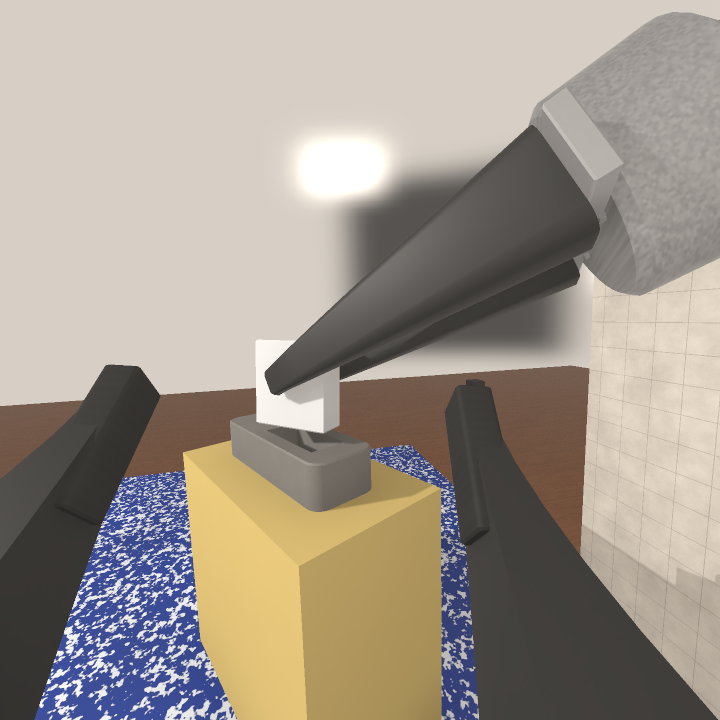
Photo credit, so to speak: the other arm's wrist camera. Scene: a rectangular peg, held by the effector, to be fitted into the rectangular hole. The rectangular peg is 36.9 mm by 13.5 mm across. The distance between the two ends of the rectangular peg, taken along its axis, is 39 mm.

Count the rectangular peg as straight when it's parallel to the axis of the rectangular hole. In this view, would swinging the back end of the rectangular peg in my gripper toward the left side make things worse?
No
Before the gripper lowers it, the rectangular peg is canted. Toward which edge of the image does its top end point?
Right
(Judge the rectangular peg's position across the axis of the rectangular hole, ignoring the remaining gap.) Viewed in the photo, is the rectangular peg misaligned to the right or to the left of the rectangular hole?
Left
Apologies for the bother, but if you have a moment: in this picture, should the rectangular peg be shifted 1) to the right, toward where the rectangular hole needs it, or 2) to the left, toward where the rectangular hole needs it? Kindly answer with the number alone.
1
